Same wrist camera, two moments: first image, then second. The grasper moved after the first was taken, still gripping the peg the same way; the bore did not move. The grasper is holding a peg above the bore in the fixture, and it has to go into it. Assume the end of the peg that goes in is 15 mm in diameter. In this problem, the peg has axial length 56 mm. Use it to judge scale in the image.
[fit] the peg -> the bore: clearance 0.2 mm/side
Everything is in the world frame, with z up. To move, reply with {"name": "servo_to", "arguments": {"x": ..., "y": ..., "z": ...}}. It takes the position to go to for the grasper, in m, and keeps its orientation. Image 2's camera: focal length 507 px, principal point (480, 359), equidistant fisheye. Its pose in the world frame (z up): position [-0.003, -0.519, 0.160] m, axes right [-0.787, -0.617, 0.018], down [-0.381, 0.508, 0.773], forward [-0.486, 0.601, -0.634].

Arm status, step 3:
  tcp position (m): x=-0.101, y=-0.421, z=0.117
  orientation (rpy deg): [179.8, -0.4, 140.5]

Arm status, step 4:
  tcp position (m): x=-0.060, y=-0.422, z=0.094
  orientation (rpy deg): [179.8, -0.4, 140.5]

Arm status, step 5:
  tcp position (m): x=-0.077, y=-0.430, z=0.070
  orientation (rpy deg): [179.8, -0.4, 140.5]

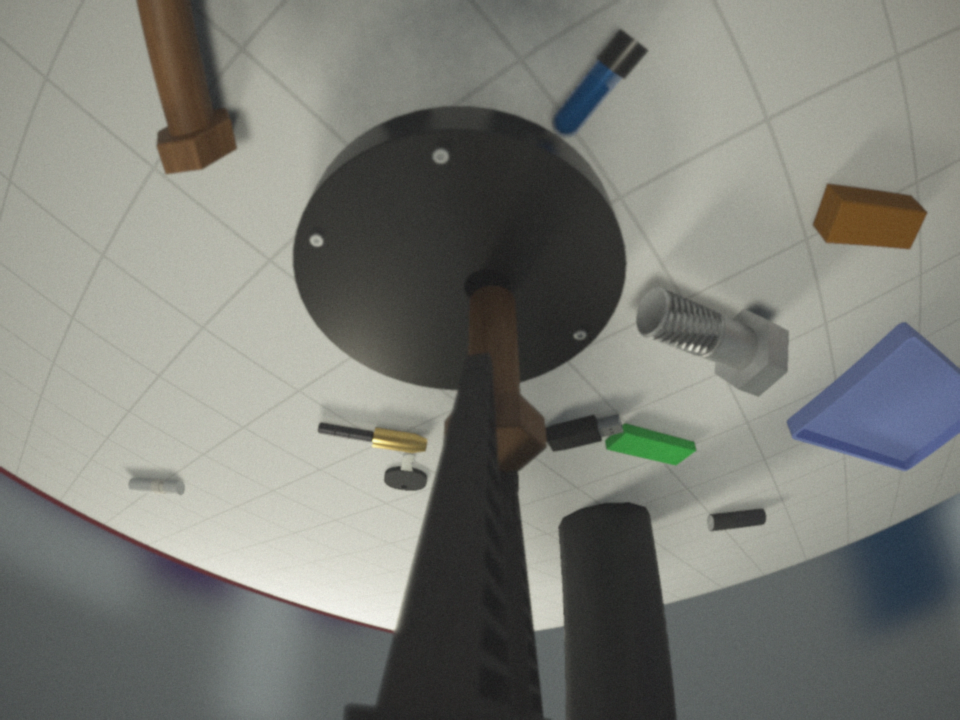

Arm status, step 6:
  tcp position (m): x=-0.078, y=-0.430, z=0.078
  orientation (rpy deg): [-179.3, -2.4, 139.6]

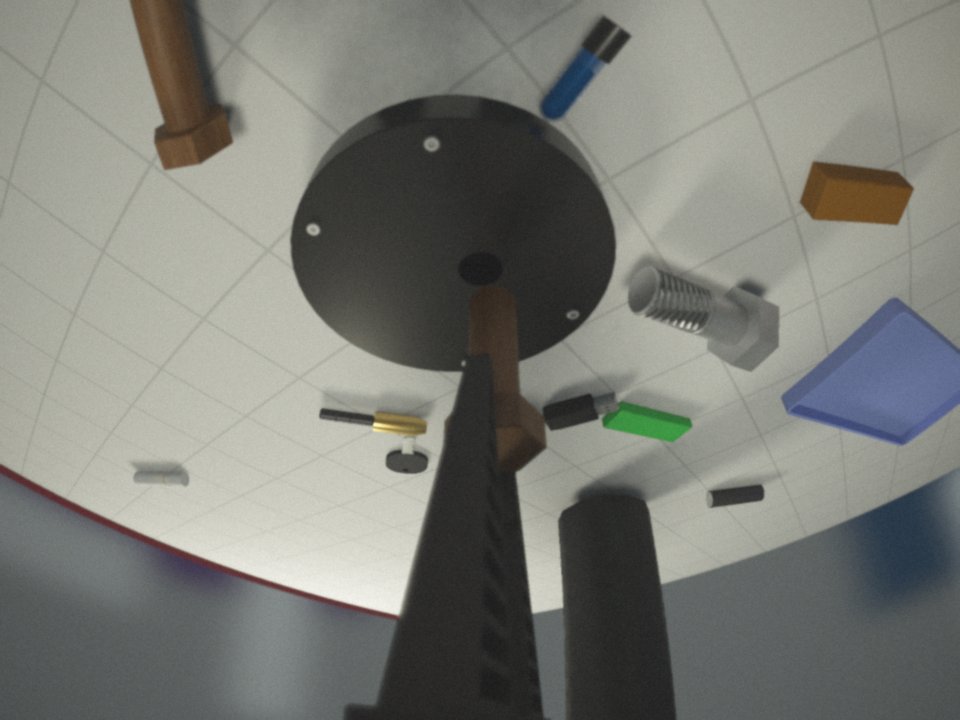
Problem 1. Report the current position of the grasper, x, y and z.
x=-0.078, y=-0.430, z=0.078
